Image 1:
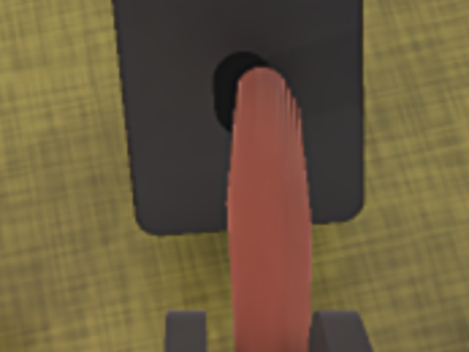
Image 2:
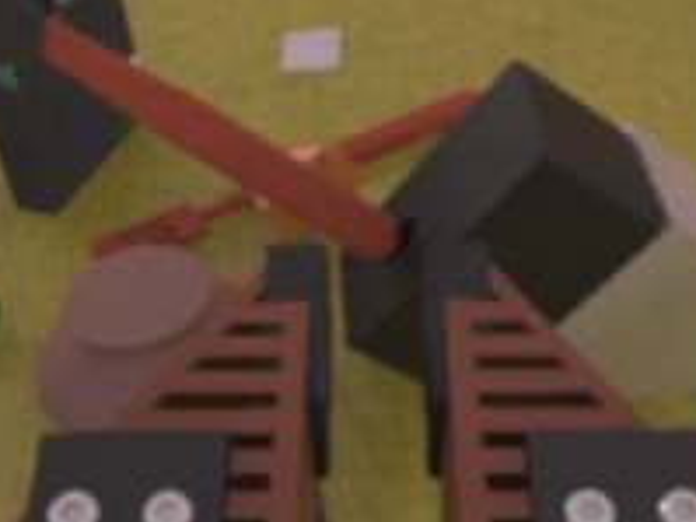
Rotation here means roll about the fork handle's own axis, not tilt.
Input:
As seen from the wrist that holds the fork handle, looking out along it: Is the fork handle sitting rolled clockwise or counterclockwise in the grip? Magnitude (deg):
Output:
Counterclockwise, 32 deg
